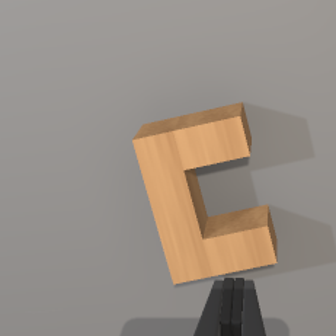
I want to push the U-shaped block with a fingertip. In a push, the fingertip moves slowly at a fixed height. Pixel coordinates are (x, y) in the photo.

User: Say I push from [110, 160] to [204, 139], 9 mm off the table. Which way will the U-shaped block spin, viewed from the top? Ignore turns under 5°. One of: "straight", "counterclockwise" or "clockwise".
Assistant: clockwise
